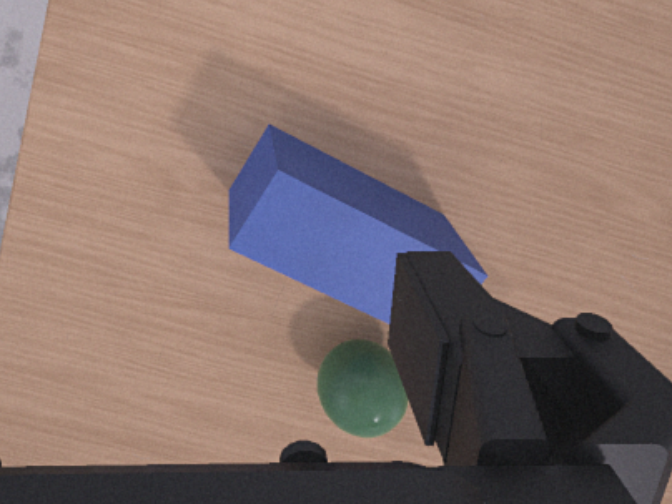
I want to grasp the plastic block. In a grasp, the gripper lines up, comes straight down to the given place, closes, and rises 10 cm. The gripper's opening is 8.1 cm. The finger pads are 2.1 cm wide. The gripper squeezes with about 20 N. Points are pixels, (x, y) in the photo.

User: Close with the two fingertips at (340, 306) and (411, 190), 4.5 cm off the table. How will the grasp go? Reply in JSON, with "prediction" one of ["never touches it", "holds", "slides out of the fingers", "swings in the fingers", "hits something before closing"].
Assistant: {"prediction": "holds"}
